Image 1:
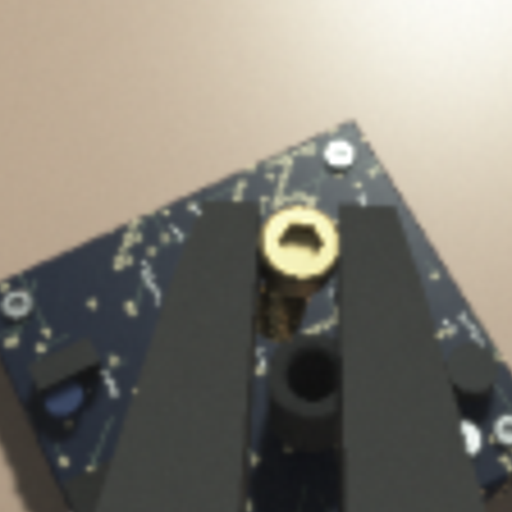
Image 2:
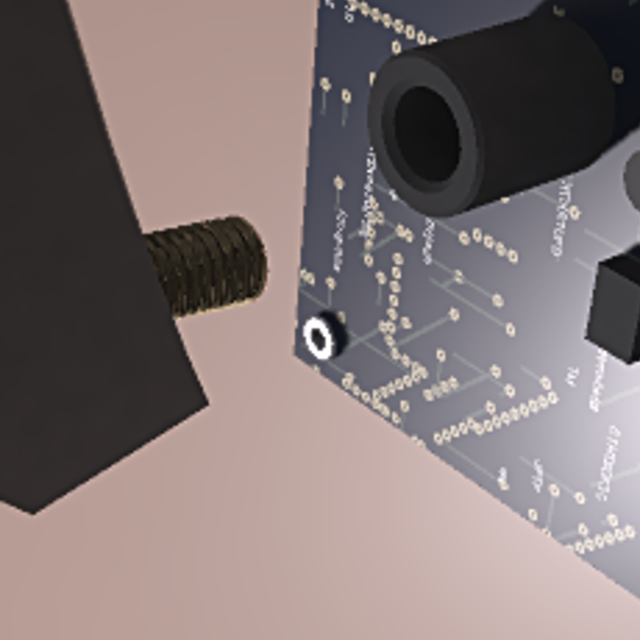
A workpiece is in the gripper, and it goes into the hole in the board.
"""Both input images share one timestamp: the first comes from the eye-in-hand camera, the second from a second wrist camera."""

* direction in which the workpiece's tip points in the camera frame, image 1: [-0.15, 0.48, 0.86]
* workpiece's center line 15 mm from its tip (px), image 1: [291, 272]
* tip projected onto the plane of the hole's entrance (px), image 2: [456, 186]
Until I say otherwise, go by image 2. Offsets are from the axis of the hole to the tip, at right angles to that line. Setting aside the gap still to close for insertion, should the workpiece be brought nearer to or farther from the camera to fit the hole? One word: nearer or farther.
farther
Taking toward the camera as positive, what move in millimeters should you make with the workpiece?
-2.2 mm
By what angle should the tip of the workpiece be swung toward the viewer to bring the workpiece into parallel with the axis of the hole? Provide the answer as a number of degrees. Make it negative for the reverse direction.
-3
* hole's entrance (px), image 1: [312, 374]
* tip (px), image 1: [277, 320]
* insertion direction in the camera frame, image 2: [0.74, -0.33, 0.58]
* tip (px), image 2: [245, 258]
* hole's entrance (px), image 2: [420, 136]
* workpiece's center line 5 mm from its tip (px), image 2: [180, 272]
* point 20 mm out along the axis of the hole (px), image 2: [201, 206]
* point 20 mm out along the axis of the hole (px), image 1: [315, 318]
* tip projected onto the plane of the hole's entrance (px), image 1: [277, 375]
